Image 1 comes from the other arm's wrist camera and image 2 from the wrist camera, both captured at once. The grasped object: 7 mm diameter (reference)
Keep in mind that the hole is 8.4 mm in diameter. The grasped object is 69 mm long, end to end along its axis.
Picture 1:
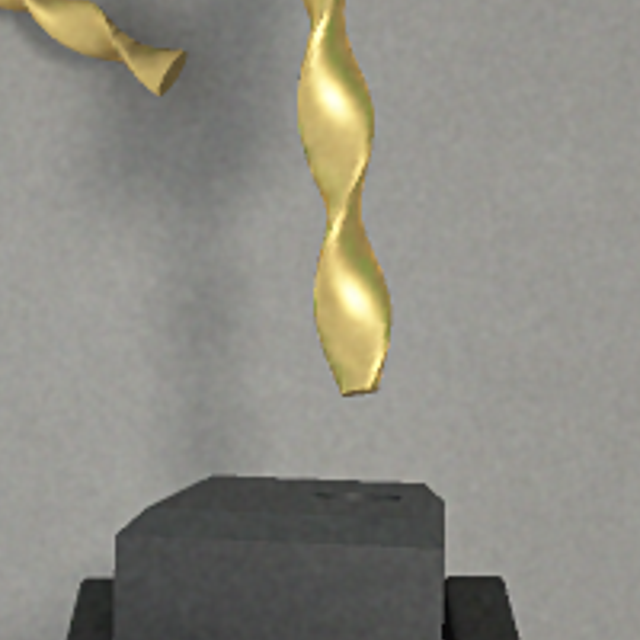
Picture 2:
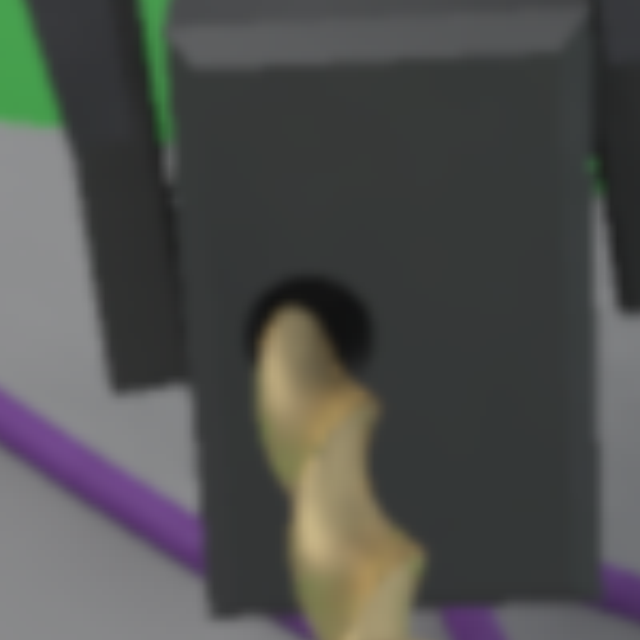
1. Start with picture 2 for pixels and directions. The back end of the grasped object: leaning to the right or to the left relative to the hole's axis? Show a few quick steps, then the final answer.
Leading end at [305, 357]
30 mm back along its center line: [371, 612]
If it were straight, that would be at [296, 568]
The difference has a component of 77.7 px to the right
At about 19.45 px/mm, that's 77.7 / 19.45 = 4.0 mm
Its back end leans asin(4.0 / 30) = 8° that way, so its leading end points to the left
=> right

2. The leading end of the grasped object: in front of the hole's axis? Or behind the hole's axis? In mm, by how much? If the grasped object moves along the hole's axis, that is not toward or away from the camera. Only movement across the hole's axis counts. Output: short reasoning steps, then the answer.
Picture 2: leading end at [305, 357], hole at [309, 337]
Picture 1: leading end at [359, 392], hole at [357, 496]
Let g be the gap along the axis, d the offset away from picture 2's camera, and s the offset to the right in picture 2
s ≈ -0.2 mm
In picture 2 it looks 1.3 mm out along the axis: 0.35 g + 0.94 d = 1.3
In picture 1 it looks 9.3 mm out along the axis: 1.0 g + 0.09 d + 0.01 s = 9.3
Solving: g = 9.5 mm, d = -2.2 mm
=> in front, 2.2 mm

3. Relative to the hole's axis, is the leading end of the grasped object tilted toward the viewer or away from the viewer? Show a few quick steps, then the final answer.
If it were straight, the grasped object would be seen about 21° from end-on
It's seen about 27° from end-on
Its back end leans 27 - 21 = 6° away from the viewer, so its leading end points toward the viewer
=> toward
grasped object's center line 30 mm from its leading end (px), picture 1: [331, 63]
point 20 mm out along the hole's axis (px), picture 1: [365, 277]
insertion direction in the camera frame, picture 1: [-0.03, 1.00, 0.07]
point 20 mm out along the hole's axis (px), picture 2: [304, 460]
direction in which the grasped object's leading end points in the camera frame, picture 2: [-0.15, -0.47, 0.87]
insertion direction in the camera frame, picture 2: [-0.02, -0.39, 0.92]
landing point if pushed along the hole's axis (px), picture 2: [308, 303]
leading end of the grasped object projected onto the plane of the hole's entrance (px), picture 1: [356, 498]

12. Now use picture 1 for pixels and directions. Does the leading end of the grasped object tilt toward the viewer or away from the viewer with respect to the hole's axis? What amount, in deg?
toward, 6°
